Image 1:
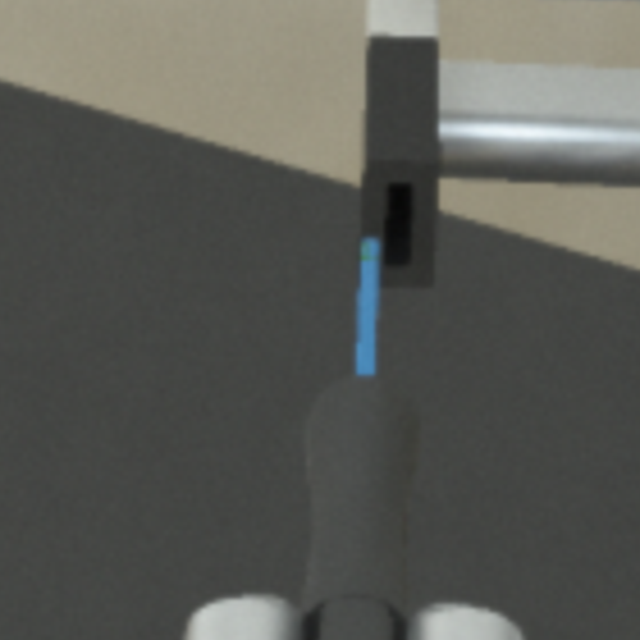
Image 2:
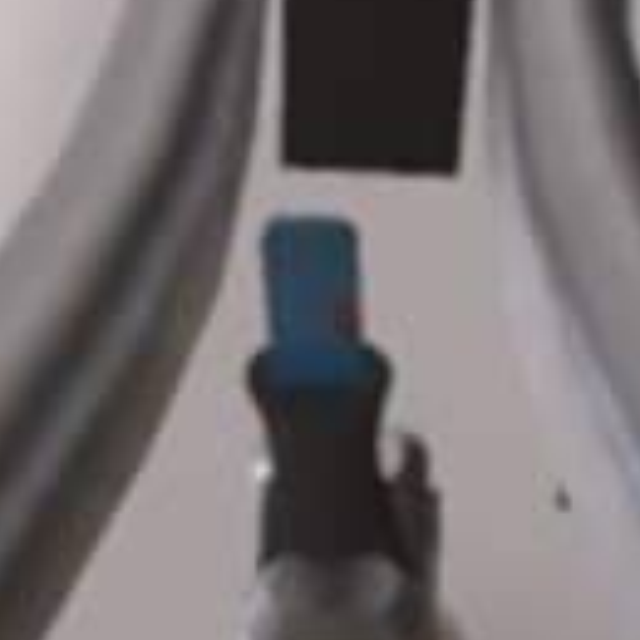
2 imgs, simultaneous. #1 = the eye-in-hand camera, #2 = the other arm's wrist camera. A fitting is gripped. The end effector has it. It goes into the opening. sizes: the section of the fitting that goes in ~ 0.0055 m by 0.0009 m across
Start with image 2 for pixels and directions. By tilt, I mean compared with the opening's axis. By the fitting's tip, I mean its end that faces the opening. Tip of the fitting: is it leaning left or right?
Left.

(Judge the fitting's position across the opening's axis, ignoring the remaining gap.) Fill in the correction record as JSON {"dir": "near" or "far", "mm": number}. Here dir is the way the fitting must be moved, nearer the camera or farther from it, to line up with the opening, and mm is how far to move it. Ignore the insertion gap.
{"dir": "near", "mm": 2}

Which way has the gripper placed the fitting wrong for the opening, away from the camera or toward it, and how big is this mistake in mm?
Away from the camera, 2 mm.

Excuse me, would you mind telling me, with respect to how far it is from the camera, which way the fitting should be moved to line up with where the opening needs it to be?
Nearer the camera

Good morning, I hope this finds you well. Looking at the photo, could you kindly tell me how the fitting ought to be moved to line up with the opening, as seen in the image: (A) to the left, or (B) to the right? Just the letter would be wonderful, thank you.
B
